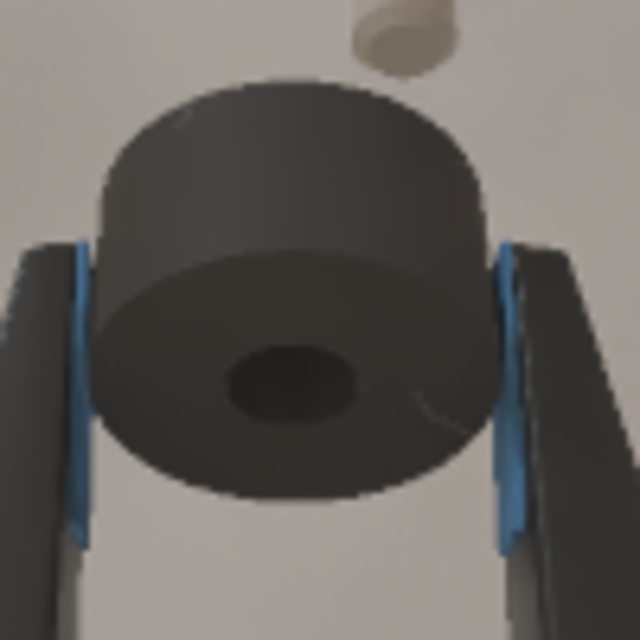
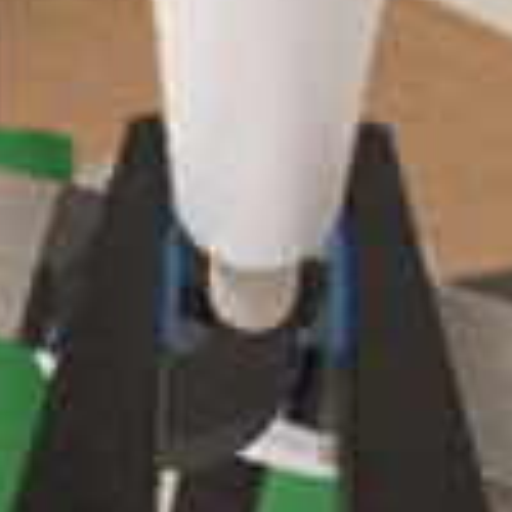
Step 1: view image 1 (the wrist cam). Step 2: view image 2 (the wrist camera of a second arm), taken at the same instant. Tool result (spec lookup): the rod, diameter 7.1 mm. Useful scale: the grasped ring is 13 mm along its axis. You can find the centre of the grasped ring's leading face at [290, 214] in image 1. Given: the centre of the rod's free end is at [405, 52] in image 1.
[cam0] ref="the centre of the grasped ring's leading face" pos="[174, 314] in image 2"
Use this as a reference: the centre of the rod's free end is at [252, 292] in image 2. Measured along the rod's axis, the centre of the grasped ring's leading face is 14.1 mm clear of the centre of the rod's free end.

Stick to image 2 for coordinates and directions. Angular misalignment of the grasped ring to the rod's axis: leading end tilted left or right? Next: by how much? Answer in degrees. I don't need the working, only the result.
0 degrees

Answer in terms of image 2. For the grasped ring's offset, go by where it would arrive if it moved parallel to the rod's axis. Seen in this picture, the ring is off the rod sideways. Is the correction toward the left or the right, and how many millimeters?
Toward the right, 7.0 mm

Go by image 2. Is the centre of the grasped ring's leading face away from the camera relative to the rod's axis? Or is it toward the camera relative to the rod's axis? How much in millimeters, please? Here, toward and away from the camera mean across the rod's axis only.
2.1 mm away

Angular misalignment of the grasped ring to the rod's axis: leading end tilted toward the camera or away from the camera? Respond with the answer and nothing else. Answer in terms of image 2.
away

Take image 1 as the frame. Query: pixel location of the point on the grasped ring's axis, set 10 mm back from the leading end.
[292, 344]

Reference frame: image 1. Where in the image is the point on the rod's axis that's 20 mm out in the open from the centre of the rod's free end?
[415, 296]

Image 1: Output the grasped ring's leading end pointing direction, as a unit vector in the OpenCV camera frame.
[0.05, -0.71, 0.70]

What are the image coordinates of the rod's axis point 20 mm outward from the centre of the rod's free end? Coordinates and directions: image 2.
[250, 349]

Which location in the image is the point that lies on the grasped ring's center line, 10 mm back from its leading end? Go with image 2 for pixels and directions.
[178, 345]

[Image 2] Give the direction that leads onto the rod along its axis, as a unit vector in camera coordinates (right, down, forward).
[-0.05, -0.45, -0.89]

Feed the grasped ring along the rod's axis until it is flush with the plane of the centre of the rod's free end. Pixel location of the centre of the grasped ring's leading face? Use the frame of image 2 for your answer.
[169, 271]

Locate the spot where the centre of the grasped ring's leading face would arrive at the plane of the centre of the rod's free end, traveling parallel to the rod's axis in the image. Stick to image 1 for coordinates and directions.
[292, 48]

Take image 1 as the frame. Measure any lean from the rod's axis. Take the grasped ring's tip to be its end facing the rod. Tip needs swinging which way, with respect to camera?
Toward the camera.

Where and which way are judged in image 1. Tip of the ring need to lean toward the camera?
Yes
